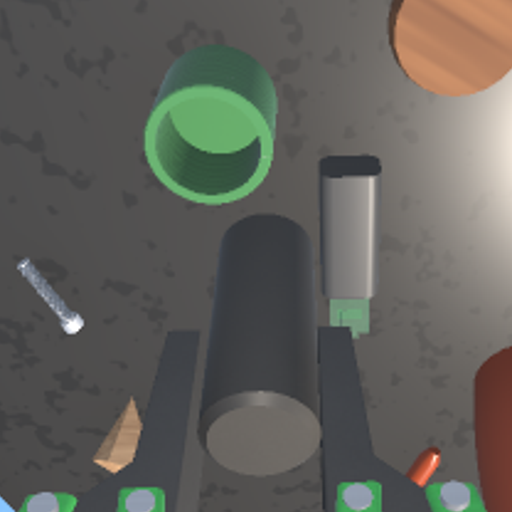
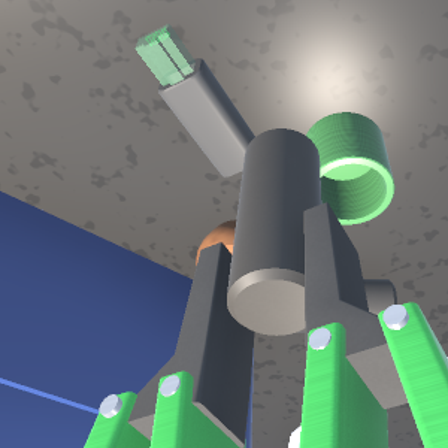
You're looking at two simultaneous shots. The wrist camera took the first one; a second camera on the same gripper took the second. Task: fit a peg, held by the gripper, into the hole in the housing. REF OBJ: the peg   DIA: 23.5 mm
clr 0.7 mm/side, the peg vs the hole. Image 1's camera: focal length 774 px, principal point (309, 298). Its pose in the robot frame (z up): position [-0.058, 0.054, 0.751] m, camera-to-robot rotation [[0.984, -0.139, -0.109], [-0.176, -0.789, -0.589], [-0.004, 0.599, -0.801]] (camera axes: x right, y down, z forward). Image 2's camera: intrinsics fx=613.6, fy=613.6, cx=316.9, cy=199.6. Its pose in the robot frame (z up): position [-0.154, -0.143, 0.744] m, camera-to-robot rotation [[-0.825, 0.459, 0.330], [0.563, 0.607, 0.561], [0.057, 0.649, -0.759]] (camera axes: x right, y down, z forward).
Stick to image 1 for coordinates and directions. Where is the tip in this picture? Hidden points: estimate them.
(266, 249)
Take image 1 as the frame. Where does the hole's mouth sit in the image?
(208, 148)
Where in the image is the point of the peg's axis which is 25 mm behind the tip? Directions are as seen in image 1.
(264, 313)
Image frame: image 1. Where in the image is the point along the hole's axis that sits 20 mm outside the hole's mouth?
(197, 190)
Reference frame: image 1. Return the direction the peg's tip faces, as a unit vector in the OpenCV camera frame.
[-0.02, -0.63, 0.78]
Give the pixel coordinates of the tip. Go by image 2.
(282, 156)
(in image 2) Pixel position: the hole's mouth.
(350, 192)
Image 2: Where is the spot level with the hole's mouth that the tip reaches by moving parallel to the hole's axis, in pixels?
(282, 151)
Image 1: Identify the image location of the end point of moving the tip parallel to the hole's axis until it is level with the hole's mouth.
(267, 242)
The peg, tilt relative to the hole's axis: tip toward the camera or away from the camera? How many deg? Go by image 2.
2 degrees away
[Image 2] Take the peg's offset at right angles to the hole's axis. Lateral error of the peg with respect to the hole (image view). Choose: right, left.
Left
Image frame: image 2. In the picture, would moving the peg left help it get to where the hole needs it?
No
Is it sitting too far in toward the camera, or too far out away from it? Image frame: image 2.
Too far in toward the camera
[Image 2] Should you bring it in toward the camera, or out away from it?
Out away from it
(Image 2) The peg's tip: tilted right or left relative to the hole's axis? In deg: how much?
2 degrees right
